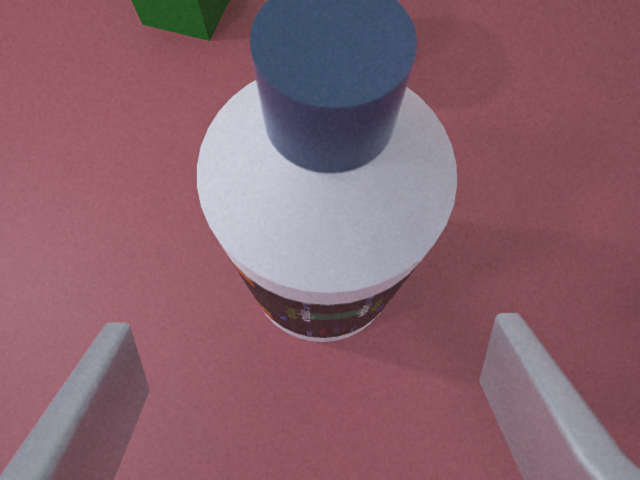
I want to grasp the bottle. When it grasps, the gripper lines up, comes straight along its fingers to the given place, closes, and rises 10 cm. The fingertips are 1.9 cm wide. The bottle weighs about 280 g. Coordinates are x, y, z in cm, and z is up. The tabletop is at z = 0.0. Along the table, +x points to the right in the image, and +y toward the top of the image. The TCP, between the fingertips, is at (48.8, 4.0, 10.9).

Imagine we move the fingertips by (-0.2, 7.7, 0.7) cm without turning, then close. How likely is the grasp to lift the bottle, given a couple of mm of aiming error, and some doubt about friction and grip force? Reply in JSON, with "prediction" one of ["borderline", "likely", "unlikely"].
{"prediction": "likely"}

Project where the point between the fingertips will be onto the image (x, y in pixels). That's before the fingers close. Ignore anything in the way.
(308, 28)

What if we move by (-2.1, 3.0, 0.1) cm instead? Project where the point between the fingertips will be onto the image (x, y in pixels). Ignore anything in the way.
(217, 214)

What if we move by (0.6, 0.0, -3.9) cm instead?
(337, 367)
